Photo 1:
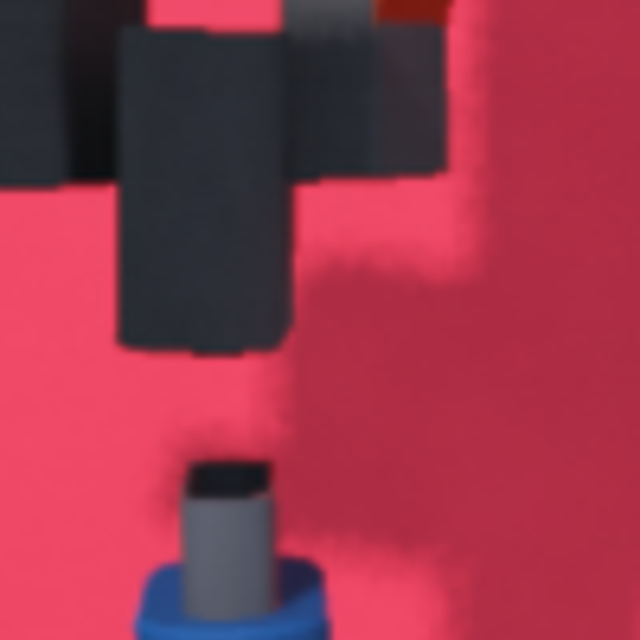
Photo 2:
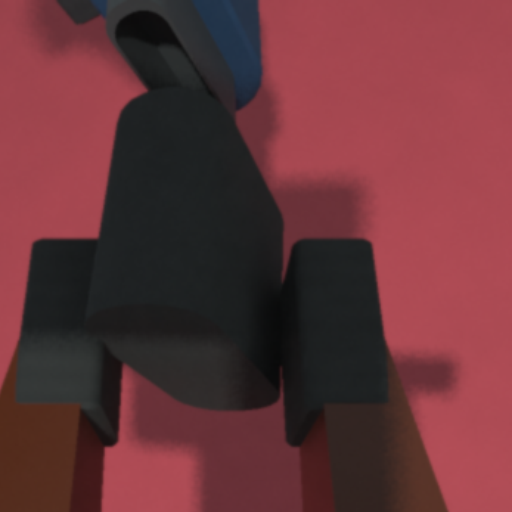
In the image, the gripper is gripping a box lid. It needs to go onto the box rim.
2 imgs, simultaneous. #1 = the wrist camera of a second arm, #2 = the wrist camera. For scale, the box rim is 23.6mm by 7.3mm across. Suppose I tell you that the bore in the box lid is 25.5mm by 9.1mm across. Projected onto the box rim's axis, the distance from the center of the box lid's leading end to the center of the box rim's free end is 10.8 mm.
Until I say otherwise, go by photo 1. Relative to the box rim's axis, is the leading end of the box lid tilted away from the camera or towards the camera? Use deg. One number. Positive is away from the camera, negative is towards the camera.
+1
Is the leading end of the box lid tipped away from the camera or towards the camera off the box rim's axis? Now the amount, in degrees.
Away, 1°
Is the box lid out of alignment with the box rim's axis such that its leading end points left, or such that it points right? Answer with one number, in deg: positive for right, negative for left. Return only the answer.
-4
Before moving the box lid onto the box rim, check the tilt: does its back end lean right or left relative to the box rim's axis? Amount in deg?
Right, 4°
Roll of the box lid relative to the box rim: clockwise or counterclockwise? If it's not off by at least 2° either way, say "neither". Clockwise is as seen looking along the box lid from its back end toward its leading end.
Clockwise
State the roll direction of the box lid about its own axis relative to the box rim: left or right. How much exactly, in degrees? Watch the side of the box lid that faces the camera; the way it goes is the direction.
Left, 3°
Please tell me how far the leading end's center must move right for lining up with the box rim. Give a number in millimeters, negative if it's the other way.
+1.2
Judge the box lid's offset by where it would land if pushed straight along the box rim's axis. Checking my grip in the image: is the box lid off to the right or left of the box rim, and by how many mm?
Left, 1.2 mm
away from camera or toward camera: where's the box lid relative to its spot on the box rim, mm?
away from camera, 5.6 mm
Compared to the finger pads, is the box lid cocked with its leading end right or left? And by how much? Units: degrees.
Left, 4°
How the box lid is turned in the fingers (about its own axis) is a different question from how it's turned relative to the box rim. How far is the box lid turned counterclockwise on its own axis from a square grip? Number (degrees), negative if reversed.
+24
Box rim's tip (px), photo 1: [228, 478]
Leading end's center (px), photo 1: [207, 335]
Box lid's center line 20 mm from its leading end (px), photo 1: [214, 84]
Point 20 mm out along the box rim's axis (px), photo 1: [218, 222]
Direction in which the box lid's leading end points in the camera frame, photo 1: [-0.03, 0.99, 0.10]
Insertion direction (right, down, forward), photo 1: [0.04, 1.00, 0.08]
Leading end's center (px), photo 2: [208, 180]
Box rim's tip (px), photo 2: [177, 84]
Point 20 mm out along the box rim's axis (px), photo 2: [173, 223]
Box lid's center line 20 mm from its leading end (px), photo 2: [196, 332]
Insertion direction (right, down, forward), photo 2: [0.00, -0.92, 0.39]
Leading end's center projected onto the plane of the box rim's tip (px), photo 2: [208, 112]
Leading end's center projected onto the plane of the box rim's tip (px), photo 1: [213, 468]
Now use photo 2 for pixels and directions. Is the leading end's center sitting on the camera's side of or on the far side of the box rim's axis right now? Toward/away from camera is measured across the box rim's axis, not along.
Far side
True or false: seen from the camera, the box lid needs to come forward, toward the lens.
True
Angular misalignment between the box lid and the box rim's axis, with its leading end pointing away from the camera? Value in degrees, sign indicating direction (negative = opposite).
-1
